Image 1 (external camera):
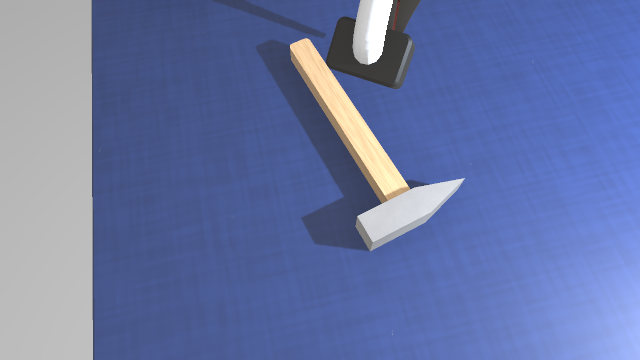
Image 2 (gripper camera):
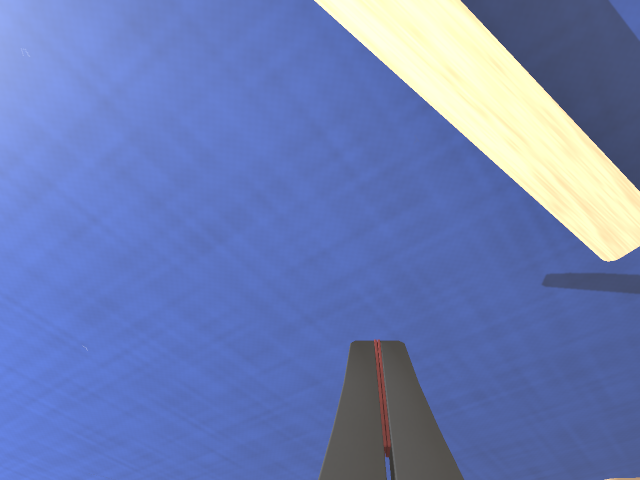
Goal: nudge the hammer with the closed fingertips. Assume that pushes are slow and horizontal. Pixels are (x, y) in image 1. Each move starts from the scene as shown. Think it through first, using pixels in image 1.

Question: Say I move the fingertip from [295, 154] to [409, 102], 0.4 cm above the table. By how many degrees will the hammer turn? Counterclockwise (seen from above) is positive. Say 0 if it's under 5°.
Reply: Center of mass: [396, 200]
Looking along the push, its line passes 6.9 cm left of the center of mass.
Pushing on the left turns it clockwise.
Answer: -44

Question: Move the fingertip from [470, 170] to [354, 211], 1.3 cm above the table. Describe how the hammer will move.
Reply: Center of mass: [396, 200]
Looking along the push, its line passes 0.2 cm right of the center of mass.
The fingertip meets that side 81° from head-on, so it slides along it, and the force ends up right of the center of mass.
That turns it counterclockwise.
Answer: It slides, and turns counterclockwise by about 35° (seen from above).

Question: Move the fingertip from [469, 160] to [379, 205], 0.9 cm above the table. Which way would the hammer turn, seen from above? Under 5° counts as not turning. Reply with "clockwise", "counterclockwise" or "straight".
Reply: Center of mass: [396, 200]
Looking along the push, its line passes 0.3 cm right of the center of mass.
The fingertip meets that side 74° from head-on, so it slides along it, and the force ends up right of the center of mass.
That turns it counterclockwise.
Answer: counterclockwise

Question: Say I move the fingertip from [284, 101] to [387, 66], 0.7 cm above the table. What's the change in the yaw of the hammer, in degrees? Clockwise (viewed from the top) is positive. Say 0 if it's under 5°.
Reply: Center of mass: [396, 200]
Looking along the push, its line passes 11.2 cm left of the center of mass.
Pushing on the left turns it clockwise.
Answer: 33

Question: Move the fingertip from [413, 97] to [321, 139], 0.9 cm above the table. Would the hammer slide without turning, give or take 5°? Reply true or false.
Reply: Center of mass: [396, 200]
Looking along the push, its line passes 6.9 cm right of the center of mass.
Pushing on the right turns it counterclockwise.
Answer: false

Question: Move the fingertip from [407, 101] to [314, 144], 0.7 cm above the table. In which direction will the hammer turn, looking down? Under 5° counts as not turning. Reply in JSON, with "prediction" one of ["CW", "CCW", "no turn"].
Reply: Center of mass: [396, 200]
Looking along the push, its line passes 6.9 cm right of the center of mass.
Pushing on the right turns it counterclockwise.
Answer: {"prediction": "CCW"}
